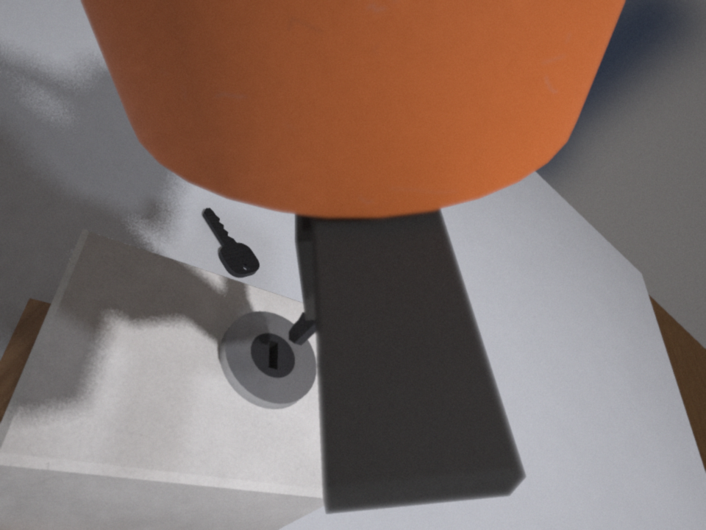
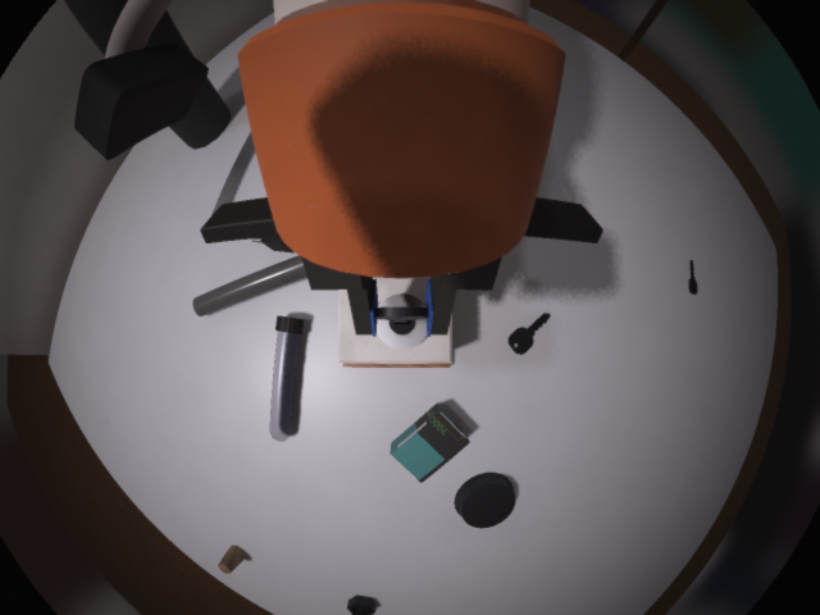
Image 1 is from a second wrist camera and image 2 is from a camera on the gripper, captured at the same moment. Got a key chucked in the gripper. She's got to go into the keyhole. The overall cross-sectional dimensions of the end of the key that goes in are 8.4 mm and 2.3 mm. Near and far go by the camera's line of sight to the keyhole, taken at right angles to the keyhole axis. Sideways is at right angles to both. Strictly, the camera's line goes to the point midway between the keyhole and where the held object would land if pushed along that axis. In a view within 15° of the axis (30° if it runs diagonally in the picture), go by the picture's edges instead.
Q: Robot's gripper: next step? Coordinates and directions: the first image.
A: It's lined up and straight, so slide it straight in.
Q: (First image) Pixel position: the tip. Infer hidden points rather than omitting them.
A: (292, 336)
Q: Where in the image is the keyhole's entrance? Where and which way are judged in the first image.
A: (273, 354)
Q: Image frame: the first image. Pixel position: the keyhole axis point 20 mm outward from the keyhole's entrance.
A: (309, 319)
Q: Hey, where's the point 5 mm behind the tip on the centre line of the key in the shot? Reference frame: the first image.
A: (301, 327)
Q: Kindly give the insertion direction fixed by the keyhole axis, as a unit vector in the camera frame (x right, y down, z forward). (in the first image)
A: [-0.58, 0.58, 0.58]
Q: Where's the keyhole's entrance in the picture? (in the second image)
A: (402, 321)
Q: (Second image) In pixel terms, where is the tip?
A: (402, 320)
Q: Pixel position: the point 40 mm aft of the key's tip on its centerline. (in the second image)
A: (401, 312)
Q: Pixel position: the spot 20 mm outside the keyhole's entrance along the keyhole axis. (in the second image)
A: (402, 318)
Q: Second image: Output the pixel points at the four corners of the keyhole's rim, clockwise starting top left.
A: (393, 318), (410, 318), (410, 324), (393, 324)
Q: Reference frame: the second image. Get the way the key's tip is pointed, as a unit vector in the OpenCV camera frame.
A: [0.01, 0.11, 0.99]
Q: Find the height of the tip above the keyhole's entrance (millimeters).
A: 10.8 mm
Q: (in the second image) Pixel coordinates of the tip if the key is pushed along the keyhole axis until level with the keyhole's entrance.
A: (402, 321)
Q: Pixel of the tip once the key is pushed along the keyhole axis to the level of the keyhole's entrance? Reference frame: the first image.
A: (273, 354)
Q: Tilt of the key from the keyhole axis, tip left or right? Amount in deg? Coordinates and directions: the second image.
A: Right, 1°
